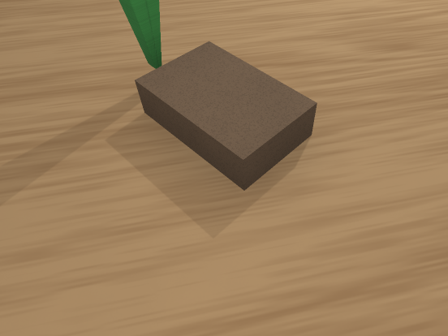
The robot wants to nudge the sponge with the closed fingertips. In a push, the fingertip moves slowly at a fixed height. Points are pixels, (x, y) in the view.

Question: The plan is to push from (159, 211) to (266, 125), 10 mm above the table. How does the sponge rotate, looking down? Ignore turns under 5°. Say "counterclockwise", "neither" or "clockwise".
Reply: counterclockwise
